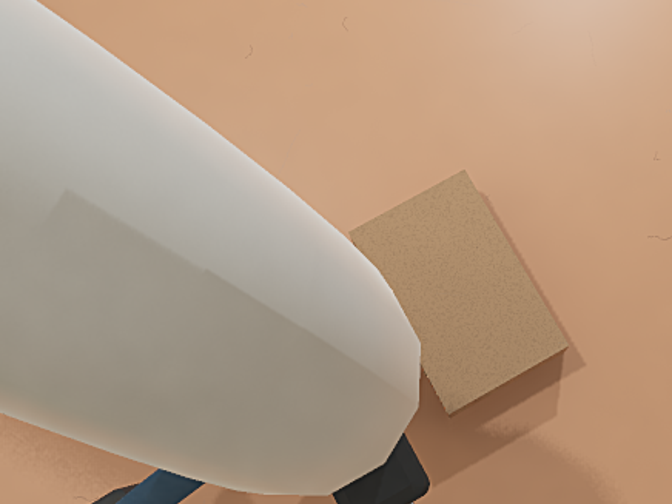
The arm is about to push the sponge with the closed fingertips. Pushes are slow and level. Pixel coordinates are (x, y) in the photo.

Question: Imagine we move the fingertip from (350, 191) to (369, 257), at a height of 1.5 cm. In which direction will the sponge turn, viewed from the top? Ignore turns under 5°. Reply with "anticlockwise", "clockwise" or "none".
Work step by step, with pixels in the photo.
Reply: In the photo, it goes mostly down.
The center of mass is at (457, 293).
The push's line passes left of the center of mass.
Pushing down, left of the center of mass, turns it counterclockwise.
Answer: anticlockwise
